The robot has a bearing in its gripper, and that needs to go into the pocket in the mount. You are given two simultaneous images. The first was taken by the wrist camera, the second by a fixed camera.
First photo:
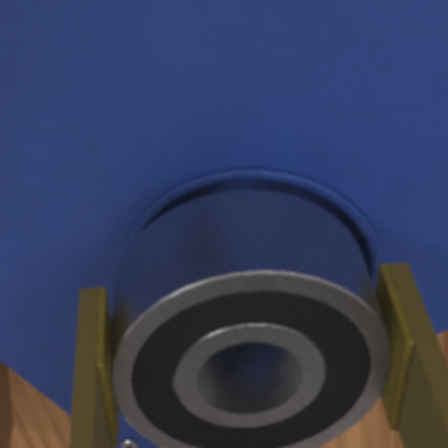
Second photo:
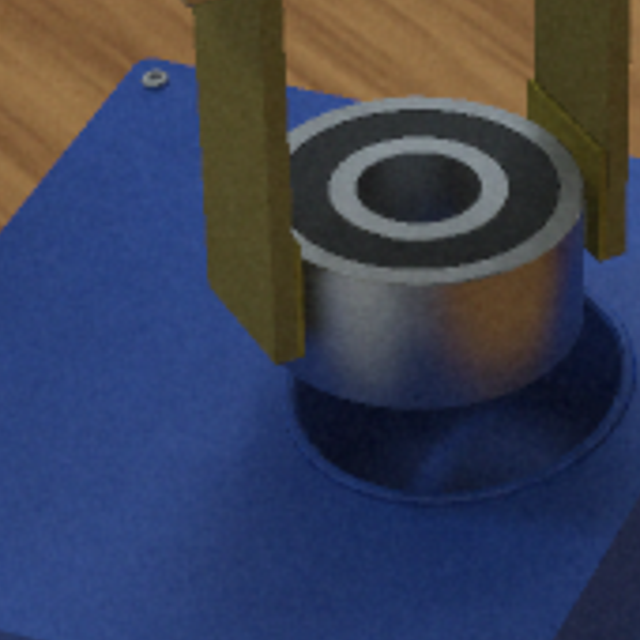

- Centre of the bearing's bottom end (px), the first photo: [237, 295]
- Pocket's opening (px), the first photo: [249, 280]
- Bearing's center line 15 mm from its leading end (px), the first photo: [245, 354]
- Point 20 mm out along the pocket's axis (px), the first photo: [244, 355]
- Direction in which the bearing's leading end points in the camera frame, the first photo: [0.02, -0.70, 0.71]
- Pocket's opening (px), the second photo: [459, 376]
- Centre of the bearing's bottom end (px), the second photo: [421, 310]
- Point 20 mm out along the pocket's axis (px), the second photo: [439, 270]
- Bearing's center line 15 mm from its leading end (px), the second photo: [419, 222]
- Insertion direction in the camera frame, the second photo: [0.03, 0.73, 0.69]
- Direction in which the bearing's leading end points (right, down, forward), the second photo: [-0.08, 0.79, 0.61]
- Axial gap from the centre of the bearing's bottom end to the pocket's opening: 10 mm
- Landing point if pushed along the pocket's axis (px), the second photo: [431, 362]
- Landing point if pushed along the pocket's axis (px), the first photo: [239, 260]
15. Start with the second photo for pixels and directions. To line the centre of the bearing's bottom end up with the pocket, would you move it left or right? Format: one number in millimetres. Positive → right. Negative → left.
3
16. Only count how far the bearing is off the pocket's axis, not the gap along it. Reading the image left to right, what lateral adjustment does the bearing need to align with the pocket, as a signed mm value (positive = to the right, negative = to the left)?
+3 mm
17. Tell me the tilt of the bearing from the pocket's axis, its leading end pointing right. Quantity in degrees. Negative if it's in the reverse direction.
-8
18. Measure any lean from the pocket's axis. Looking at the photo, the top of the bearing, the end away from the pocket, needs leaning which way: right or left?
left
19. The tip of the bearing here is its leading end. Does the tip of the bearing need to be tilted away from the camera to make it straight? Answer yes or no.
yes
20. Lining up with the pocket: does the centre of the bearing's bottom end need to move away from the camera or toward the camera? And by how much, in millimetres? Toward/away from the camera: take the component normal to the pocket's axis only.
Toward, 4 mm
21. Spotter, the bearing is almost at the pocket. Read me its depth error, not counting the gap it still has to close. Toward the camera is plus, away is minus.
-4 mm
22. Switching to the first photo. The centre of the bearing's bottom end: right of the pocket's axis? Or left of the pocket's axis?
Left
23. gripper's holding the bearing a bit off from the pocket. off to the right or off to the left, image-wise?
to the left
